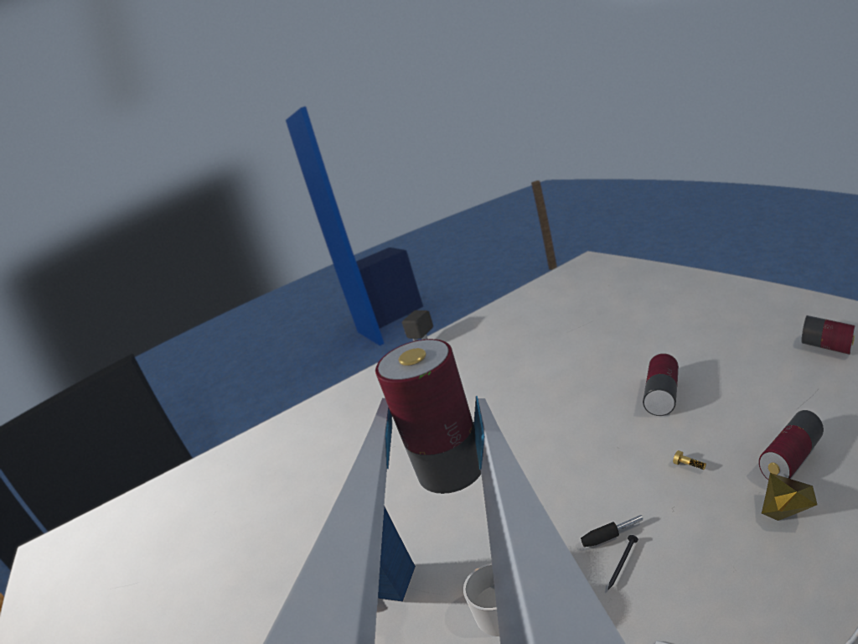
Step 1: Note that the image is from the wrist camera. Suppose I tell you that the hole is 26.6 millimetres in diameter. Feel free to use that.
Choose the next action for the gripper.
It's lined up and straight, so slide it straight in.
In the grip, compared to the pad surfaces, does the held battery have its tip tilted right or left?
Right
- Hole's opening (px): [491, 585]
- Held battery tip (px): [451, 469]
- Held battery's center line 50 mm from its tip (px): [412, 358]
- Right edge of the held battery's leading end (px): [483, 458]
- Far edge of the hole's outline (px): [484, 566]
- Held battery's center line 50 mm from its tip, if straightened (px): [413, 357]
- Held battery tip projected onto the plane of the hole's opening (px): [491, 586]
